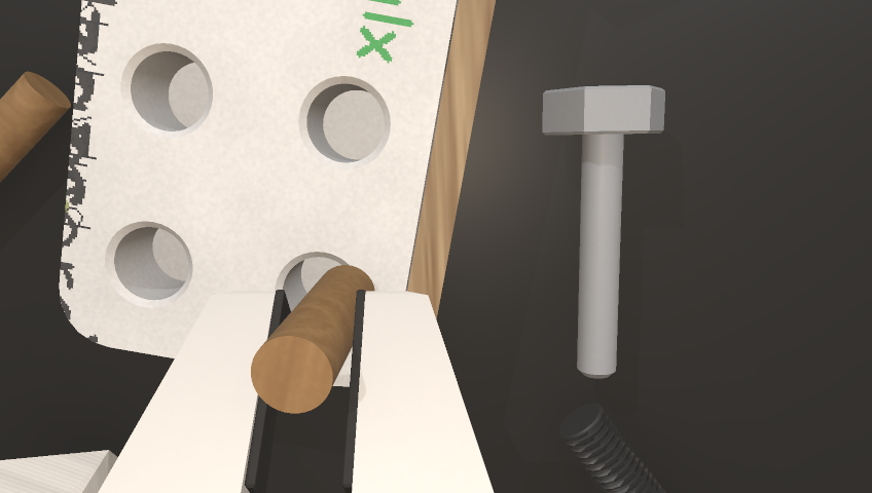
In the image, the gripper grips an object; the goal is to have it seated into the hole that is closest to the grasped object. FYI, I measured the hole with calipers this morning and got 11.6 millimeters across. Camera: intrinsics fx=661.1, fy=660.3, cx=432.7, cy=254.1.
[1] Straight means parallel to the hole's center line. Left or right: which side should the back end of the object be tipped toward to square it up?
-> Right

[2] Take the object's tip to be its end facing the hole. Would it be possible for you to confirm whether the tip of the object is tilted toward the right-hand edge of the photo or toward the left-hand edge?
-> It is tilted toward the right-hand edge.

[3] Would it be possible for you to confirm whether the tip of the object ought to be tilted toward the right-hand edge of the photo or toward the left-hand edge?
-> It ought to be tilted toward the left-hand edge.

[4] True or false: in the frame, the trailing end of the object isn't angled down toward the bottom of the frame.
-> False

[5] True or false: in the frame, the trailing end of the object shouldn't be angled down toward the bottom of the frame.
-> True

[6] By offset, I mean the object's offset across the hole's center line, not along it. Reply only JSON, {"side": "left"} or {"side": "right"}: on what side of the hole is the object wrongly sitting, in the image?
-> {"side": "right"}

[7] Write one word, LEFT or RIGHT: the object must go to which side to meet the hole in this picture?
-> LEFT

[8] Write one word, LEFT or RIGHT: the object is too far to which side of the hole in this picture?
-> RIGHT
